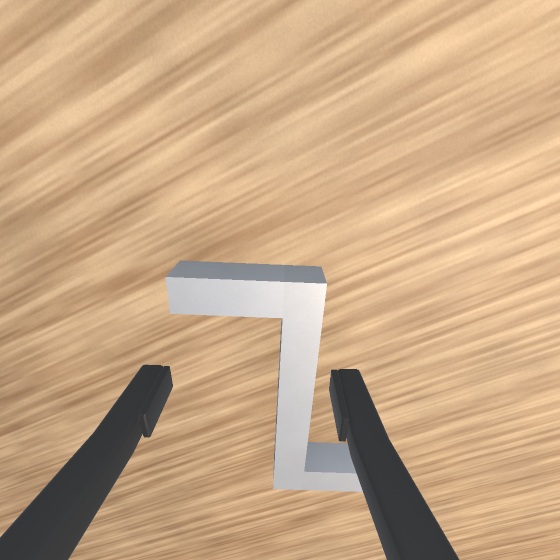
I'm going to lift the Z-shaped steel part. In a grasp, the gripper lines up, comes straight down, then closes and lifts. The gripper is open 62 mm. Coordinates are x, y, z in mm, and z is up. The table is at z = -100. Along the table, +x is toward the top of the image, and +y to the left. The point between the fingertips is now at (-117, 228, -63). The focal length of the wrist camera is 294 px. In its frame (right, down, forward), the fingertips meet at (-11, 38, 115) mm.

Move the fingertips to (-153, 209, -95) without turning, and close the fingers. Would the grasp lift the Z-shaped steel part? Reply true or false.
true

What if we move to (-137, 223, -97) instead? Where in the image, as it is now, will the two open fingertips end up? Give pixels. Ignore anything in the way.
(209, 360) and (328, 362)

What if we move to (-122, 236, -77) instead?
(165, 361) and (305, 364)
